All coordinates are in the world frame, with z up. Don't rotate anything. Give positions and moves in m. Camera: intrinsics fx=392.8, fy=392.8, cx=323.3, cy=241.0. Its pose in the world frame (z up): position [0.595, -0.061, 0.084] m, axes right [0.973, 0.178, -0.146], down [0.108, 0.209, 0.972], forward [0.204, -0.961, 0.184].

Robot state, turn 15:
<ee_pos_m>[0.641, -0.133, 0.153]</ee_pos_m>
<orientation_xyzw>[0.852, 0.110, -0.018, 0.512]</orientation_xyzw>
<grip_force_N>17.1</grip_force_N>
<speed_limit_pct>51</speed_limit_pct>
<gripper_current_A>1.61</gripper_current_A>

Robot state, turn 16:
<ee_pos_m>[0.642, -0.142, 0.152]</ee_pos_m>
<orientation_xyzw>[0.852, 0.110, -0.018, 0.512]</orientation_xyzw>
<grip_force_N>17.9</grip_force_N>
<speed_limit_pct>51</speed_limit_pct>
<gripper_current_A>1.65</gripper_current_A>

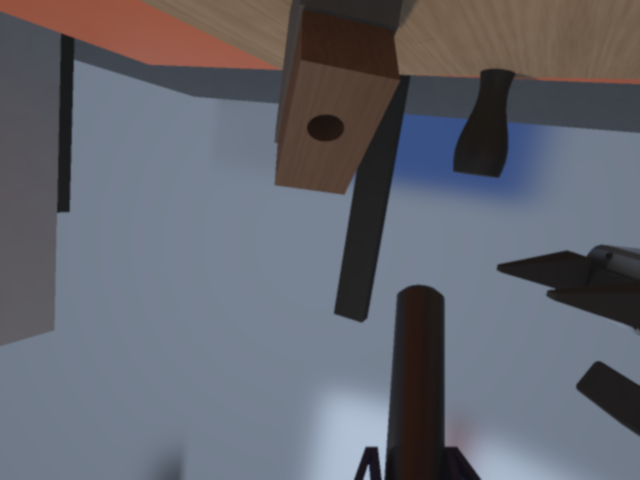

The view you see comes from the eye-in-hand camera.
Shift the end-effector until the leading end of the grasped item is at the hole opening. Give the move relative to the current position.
[-0.024, -0.073, -0.051]

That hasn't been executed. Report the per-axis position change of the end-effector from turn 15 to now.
[0.001, -0.009, -0.001]

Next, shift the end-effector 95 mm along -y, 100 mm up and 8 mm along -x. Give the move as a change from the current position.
[-0.008, -0.095, 0.100]
